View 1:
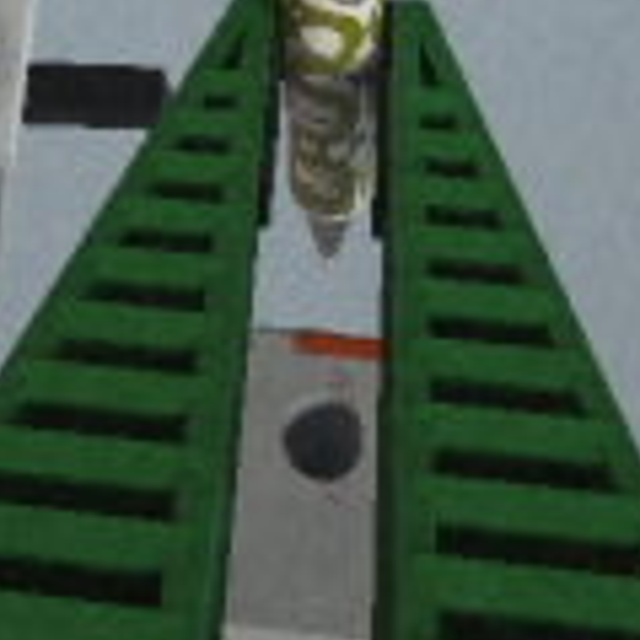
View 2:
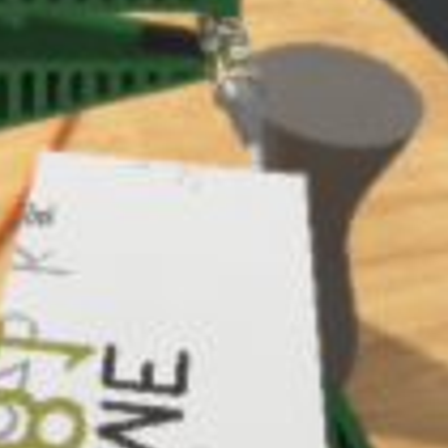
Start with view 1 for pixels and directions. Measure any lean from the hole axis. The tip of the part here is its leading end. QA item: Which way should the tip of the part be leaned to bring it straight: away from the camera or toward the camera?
The tip should be leaned 9° toward the camera.

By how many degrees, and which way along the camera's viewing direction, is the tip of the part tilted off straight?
9° away from the camera

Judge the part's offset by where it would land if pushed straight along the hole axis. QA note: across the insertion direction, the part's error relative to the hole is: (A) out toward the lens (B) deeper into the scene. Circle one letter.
B

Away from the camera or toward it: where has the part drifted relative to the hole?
Away from it

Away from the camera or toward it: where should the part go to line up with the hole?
Toward it
